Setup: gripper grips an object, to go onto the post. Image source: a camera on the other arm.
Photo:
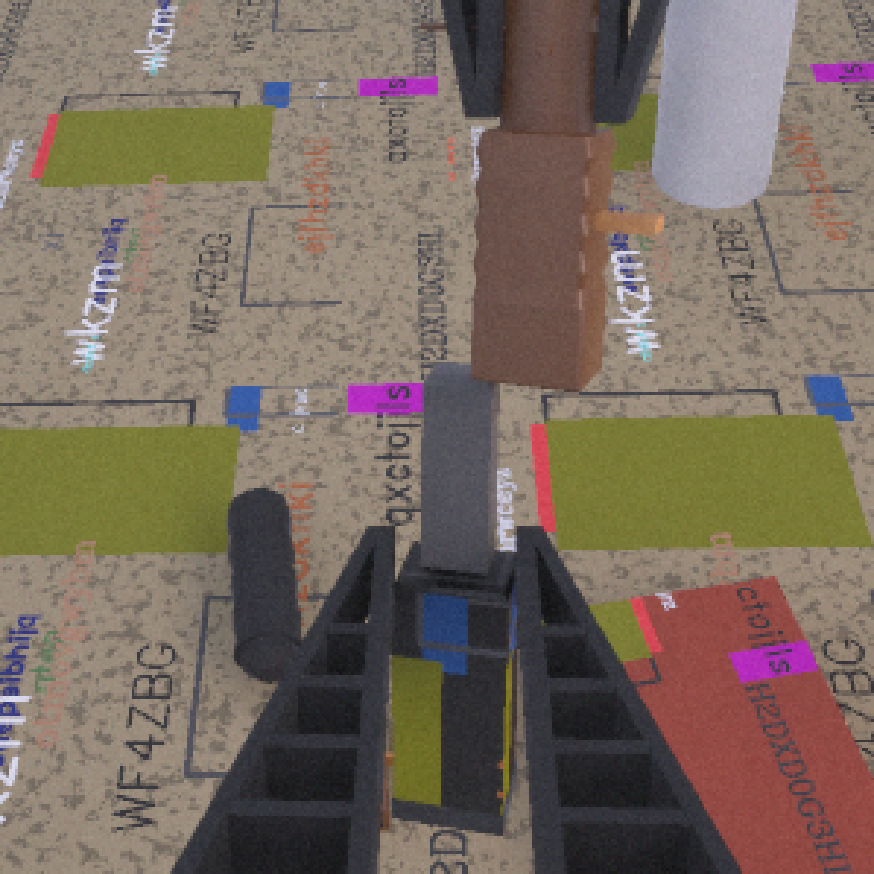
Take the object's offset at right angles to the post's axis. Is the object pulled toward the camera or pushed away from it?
pulled
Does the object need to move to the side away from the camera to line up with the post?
Yes
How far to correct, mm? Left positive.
9 mm
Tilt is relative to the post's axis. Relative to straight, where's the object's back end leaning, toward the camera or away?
It's leaning away from the camera.
